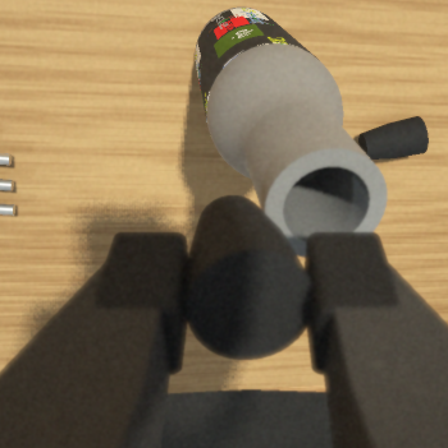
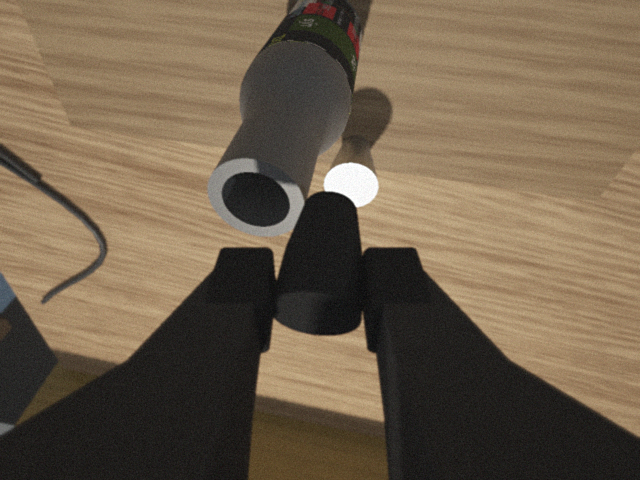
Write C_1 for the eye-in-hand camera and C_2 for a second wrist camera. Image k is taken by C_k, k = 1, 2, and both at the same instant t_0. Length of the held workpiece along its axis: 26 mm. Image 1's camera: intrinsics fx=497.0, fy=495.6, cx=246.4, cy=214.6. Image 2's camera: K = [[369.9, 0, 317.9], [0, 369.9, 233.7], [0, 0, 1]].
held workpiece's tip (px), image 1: (231, 226)
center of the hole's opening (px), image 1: (326, 207)
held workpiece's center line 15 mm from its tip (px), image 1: (241, 266)
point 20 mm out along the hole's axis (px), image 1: (362, 270)
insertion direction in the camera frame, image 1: [-0.13, -0.49, 0.86]
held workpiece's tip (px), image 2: (330, 209)
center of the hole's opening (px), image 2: (255, 201)
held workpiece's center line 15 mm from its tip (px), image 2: (322, 264)
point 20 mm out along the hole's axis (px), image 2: (230, 263)
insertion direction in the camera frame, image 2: [0.13, -0.69, 0.71]
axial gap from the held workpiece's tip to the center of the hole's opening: 2.4 mm
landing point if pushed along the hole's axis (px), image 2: (331, 203)
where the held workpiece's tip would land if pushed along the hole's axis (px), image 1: (230, 219)

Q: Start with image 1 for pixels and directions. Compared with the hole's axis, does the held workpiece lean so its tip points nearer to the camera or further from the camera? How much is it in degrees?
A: further, 7 degrees
